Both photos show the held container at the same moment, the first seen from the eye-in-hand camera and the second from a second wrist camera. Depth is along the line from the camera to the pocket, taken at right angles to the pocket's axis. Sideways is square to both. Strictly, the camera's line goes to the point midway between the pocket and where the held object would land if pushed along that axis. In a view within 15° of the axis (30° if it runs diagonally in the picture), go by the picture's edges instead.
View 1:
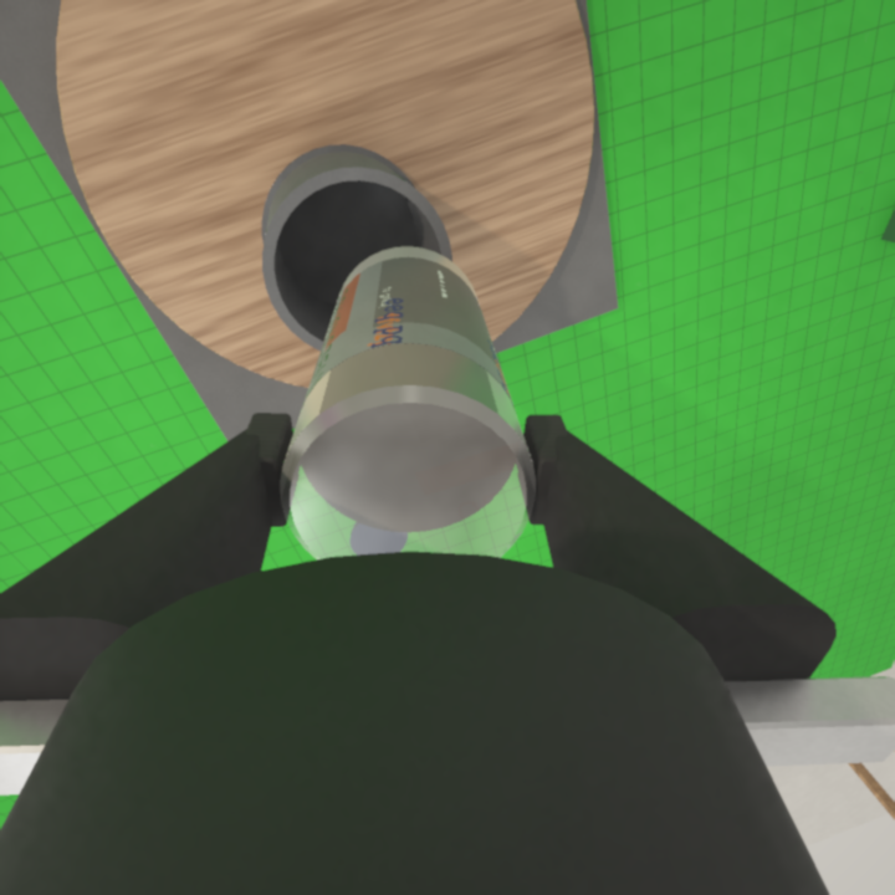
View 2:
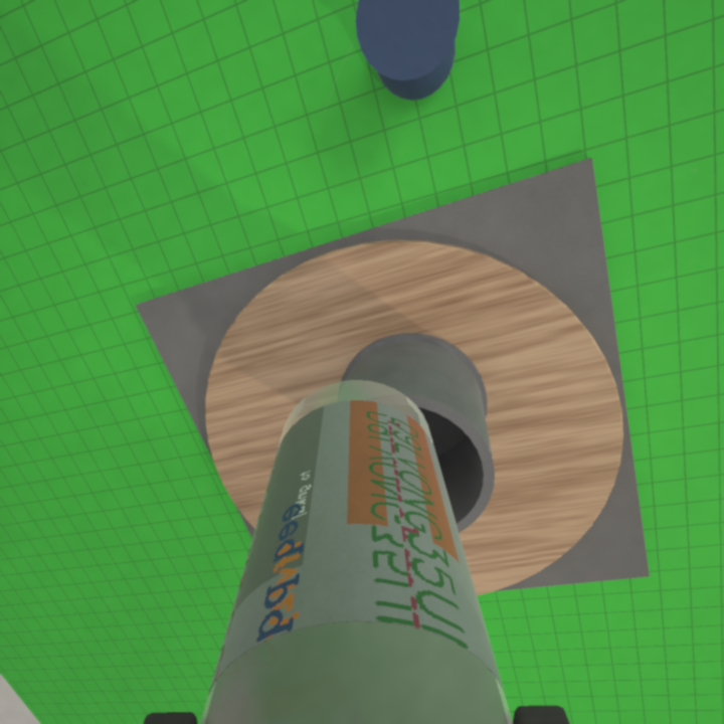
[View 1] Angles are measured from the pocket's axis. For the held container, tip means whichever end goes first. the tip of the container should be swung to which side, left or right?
left
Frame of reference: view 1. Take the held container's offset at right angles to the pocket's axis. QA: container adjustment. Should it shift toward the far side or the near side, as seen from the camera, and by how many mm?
Near side, 18.0 mm
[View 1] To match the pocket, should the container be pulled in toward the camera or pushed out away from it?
Pulled in
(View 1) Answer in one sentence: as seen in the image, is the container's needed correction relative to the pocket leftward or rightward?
Its needed correction is leftward.
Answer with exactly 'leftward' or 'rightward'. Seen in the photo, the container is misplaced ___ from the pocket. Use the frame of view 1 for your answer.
rightward
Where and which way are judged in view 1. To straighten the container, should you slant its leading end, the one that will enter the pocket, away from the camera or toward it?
toward
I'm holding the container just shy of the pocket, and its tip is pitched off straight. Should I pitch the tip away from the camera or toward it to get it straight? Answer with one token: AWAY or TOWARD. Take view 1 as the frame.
TOWARD
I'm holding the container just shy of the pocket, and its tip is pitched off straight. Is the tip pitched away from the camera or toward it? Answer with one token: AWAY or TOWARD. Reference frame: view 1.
AWAY
